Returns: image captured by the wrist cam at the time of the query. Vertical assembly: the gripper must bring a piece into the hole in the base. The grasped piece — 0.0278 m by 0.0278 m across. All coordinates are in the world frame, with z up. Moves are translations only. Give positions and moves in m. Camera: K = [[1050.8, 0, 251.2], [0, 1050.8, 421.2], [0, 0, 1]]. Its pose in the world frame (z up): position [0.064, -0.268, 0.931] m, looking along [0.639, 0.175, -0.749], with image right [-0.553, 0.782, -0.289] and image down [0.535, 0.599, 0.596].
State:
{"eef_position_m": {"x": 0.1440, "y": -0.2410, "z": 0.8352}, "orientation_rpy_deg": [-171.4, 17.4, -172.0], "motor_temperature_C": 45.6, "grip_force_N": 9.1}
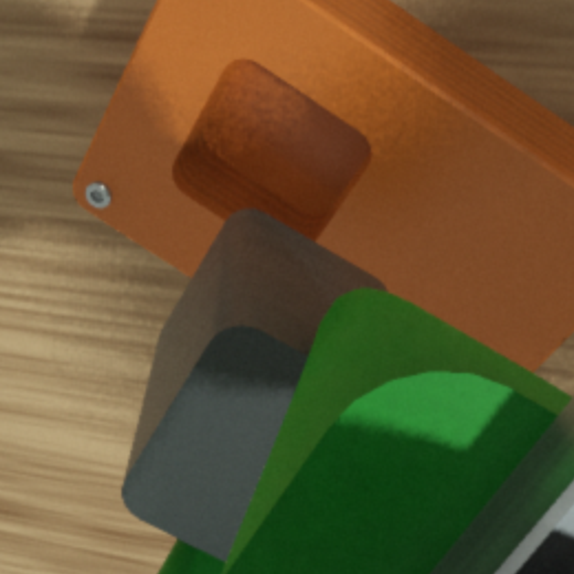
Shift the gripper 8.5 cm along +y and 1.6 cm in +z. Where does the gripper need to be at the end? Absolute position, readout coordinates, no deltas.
{"x": 0.1440, "y": -0.1560, "z": 0.8512}
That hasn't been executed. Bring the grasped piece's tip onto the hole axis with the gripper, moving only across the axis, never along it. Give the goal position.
{"x": 0.1419, "y": -0.2549, "z": 0.8352}
